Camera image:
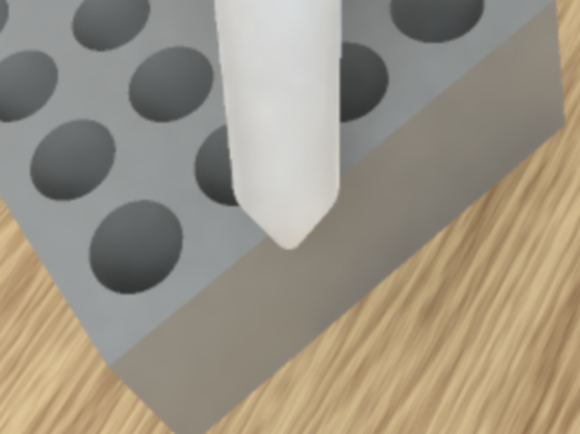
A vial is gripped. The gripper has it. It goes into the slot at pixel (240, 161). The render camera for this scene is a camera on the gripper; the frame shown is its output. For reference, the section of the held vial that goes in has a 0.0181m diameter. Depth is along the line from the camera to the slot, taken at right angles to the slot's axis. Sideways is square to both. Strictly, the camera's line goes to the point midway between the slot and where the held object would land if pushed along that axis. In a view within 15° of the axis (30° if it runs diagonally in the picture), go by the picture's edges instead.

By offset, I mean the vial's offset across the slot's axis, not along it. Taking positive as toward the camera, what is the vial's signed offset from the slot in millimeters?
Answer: +20 mm

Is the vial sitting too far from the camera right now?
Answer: No

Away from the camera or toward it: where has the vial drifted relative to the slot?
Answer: Toward it

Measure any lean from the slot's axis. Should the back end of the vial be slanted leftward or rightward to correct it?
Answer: It should be slanted leftward.

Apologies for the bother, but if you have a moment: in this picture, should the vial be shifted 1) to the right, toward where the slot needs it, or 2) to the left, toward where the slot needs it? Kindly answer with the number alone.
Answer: 2

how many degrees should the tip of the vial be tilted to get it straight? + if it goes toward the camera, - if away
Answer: -3.3°

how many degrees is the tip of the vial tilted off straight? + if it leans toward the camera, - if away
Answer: +3.3°
